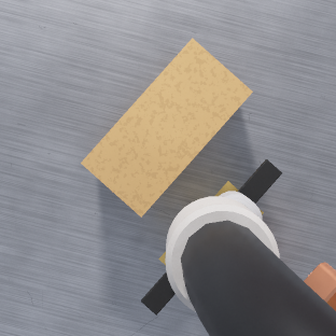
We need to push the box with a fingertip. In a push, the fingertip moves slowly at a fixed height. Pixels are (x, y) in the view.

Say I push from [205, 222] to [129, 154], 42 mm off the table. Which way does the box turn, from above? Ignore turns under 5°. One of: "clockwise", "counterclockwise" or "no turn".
clockwise
